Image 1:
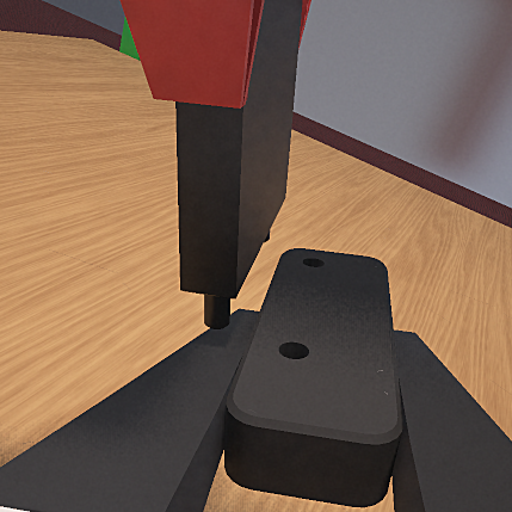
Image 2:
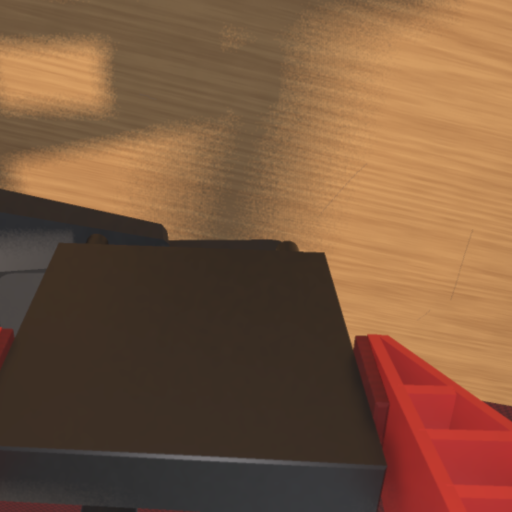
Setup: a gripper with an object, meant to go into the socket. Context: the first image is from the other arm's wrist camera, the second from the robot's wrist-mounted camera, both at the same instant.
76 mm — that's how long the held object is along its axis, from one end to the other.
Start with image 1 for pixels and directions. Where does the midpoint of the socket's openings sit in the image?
(305, 299)

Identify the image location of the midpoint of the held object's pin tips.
(241, 275)

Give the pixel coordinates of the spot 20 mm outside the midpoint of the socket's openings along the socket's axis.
(313, 221)

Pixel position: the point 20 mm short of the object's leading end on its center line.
(245, 201)

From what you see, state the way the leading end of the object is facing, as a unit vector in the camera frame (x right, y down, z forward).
[-0.08, 0.86, 0.51]

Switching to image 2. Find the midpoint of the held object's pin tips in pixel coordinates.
(191, 246)

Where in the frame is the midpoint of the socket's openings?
(169, 302)

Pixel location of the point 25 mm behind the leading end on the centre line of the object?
(187, 300)

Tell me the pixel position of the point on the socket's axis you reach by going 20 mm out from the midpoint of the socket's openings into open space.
(168, 347)

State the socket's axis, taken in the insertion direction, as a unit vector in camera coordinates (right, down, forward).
[0.01, -0.45, 0.90]

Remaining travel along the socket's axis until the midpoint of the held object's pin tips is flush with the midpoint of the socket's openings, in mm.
1.5 mm

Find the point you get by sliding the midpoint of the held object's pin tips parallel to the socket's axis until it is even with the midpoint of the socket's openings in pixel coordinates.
(191, 243)

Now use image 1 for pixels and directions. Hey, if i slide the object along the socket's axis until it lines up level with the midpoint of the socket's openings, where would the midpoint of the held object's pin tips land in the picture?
(241, 280)

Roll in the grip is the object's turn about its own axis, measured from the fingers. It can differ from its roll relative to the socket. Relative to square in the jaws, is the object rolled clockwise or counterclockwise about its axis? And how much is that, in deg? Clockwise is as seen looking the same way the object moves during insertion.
2 deg clockwise

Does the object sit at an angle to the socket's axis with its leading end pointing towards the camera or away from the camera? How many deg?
3 deg away

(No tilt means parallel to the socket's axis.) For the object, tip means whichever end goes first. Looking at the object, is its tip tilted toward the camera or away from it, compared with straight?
away

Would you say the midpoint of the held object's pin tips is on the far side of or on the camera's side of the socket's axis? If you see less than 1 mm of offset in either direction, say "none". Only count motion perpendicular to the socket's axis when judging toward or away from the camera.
far side

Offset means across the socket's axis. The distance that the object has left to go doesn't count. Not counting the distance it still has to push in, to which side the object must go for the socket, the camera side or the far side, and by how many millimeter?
To the camera side, 7.7 mm.

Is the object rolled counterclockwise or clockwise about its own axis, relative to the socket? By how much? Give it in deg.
1 deg clockwise

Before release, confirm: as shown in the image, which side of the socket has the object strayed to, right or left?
Left
